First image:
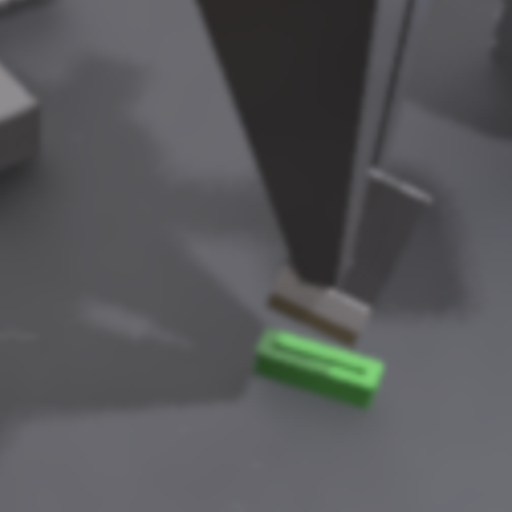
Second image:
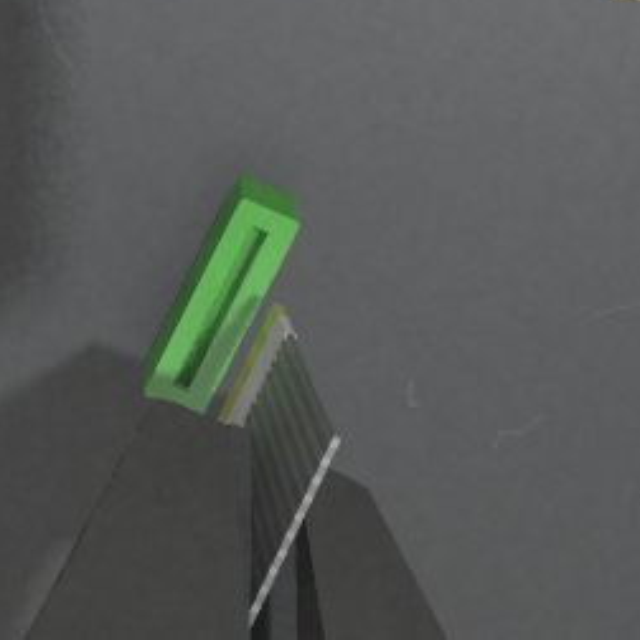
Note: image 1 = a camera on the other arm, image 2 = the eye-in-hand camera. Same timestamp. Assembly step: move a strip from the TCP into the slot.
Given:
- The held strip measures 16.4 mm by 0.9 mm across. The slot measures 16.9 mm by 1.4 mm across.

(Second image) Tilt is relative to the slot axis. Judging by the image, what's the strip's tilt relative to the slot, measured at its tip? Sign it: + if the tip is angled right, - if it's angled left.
-4°

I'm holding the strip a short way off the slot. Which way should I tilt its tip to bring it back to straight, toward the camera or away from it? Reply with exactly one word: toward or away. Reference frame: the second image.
toward

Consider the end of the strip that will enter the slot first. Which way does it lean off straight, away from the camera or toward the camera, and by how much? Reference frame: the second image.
Away from the camera, 11°

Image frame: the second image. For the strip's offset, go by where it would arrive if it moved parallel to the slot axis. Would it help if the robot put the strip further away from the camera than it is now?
No

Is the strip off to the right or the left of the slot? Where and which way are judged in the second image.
It's off to the right.

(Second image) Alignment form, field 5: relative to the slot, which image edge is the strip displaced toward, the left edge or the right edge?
Right edge

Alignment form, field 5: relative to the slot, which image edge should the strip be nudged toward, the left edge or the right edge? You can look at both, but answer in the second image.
Left edge
